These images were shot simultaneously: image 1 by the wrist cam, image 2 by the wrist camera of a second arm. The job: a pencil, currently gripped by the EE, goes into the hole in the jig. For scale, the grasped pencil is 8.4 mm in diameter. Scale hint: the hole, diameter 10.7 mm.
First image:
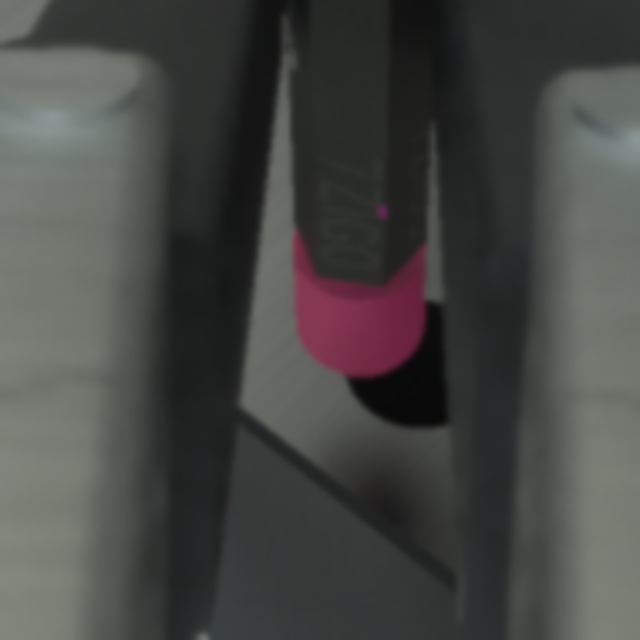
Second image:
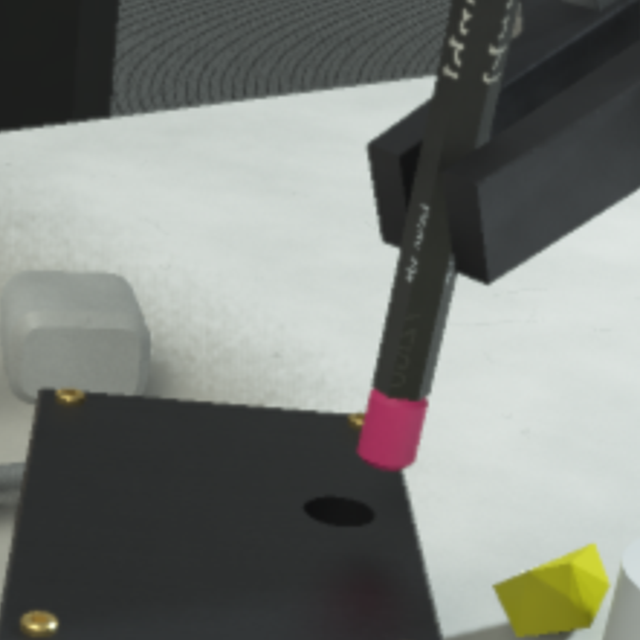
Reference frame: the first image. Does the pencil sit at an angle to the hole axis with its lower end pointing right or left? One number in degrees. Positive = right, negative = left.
+1.2
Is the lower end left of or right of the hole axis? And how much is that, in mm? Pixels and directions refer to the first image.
4.1 mm left
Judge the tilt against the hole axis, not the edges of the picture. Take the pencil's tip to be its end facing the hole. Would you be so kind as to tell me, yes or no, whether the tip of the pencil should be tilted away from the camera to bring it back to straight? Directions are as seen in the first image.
No
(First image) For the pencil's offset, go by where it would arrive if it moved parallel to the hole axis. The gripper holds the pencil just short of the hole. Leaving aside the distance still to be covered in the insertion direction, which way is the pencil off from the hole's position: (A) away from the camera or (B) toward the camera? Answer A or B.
B
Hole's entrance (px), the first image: (418, 362)
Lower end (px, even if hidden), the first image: (359, 327)
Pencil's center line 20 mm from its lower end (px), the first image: (360, 141)
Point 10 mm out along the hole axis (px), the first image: (425, 277)
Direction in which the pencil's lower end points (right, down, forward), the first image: [-0.01, 0.73, 0.69]
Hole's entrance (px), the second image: (339, 511)
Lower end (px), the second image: (385, 461)
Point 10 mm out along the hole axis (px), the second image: (349, 447)
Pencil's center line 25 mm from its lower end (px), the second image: (422, 290)
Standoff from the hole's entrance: 8.8 mm
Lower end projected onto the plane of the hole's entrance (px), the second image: (375, 518)
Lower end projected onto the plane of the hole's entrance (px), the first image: (356, 401)
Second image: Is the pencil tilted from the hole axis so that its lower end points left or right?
Left
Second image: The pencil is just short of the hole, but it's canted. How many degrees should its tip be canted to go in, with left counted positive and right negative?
-2.5°
